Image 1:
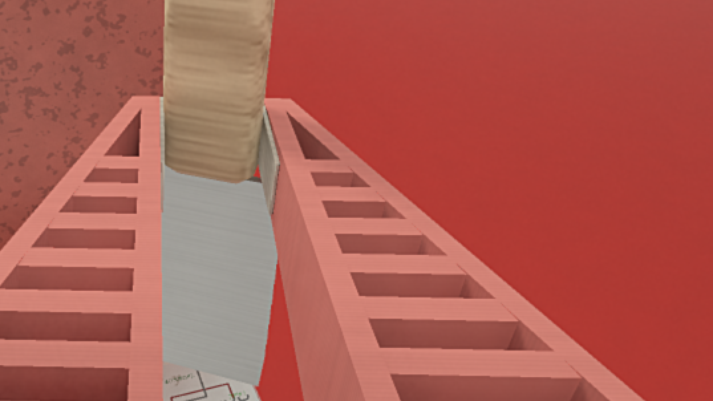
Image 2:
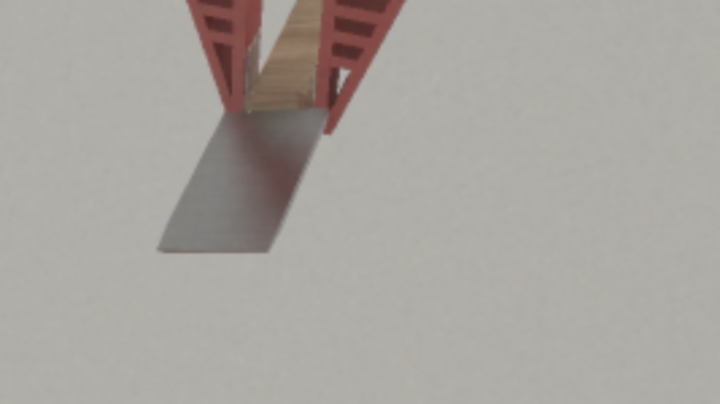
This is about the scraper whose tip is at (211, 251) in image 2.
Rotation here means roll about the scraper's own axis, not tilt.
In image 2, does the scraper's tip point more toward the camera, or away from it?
Toward
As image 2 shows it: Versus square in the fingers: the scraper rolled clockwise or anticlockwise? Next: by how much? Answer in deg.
17.5° anticlockwise
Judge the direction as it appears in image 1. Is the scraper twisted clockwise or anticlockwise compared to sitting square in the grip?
Clockwise
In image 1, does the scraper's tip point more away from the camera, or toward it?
Away
